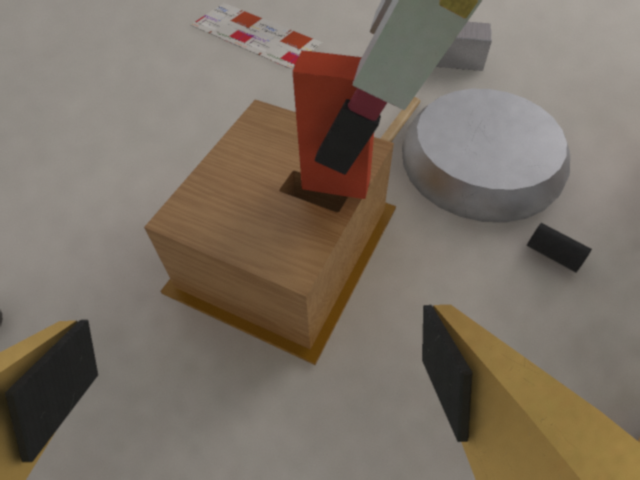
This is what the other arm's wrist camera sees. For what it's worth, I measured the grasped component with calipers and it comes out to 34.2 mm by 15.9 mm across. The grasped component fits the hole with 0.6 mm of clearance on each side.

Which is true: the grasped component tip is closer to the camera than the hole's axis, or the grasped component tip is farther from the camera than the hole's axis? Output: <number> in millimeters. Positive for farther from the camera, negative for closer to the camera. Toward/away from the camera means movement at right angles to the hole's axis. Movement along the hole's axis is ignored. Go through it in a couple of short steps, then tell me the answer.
Tip at (336, 183), hole at (315, 190)
Gap along the axis ≈ 1.5 mm
Pushed straight in, it lands at (336, 185)
Its miss has a component of 5.2 px farther from the camera
Scale that way ≈ 1.41 px/mm
Offset = 5.2 / 1.41 = 3.7 mm
So: 3.7

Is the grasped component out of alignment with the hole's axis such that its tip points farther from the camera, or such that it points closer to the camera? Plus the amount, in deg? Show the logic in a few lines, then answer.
If it were straight, the grasped component would be seen about 42° from end-on
It's seen about 42° from end-on
Its top leans 42 - 42 = 0°
So: 0°

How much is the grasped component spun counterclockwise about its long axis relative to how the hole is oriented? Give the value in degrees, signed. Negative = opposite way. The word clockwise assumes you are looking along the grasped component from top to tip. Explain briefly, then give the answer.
Across its tip, its midline runs from (305, 178) to (368, 188)
Matched to the hole, that would run from (307, 173) to (366, 193)
So it's rolled about 13° counterclockwise
So: 13

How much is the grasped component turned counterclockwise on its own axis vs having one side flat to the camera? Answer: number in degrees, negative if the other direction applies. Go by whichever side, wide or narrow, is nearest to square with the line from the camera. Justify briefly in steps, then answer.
Across its tip, its midline runs from (305, 178) to (368, 188)
Square to the camera, that would run from (304, 183) to (368, 183)
So it's rolled about 12° clockwise
So: -12

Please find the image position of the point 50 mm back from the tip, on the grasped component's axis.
(336, 108)

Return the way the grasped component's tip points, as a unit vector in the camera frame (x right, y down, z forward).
[0.03, 0.58, 0.81]

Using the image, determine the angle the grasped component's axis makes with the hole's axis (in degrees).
1°
